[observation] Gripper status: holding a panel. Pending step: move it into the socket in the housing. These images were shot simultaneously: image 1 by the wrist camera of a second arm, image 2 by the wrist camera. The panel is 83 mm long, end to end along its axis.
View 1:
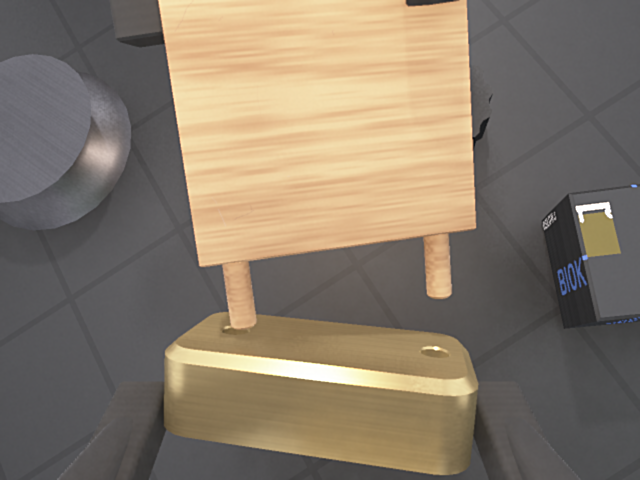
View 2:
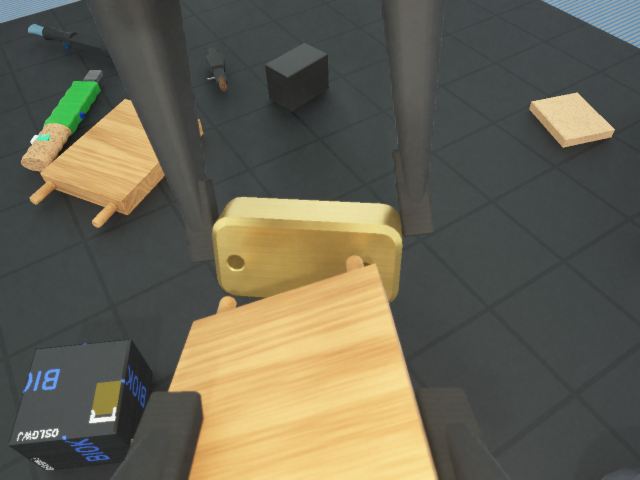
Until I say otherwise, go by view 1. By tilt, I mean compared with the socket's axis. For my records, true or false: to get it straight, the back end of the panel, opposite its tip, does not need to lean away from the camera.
False
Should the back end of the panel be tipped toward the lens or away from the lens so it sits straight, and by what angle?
Away from the lens, 4°
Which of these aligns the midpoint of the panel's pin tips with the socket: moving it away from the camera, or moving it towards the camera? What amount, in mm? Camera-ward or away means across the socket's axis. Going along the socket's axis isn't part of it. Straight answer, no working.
1.8 mm towards
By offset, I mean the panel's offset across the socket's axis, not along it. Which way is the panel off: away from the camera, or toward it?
away
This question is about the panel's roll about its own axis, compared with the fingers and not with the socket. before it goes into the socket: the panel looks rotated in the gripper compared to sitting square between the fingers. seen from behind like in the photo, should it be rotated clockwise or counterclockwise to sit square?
clockwise
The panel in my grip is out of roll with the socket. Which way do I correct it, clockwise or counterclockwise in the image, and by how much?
Clockwise, by 19°.
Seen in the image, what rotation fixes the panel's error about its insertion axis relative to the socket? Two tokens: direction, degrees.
clockwise 19
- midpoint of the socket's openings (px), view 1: (331, 340)
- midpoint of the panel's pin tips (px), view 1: (344, 310)
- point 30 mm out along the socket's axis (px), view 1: (340, 189)
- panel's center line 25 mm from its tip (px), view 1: (332, 187)
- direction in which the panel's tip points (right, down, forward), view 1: [0.10, 0.97, 0.20]
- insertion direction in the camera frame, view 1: [-0.05, 0.99, 0.14]
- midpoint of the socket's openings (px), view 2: (299, 266)
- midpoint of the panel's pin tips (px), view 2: (290, 282)
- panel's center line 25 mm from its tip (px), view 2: (287, 329)
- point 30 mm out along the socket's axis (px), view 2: (281, 329)
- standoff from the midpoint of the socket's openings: 5.8 mm
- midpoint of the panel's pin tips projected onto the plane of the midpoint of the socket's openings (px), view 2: (293, 272)
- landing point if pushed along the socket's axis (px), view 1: (342, 338)
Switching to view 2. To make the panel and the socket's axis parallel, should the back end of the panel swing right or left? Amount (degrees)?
6° left
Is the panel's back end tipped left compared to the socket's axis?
no
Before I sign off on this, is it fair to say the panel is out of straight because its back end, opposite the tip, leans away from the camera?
No
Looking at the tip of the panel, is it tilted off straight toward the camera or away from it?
Away
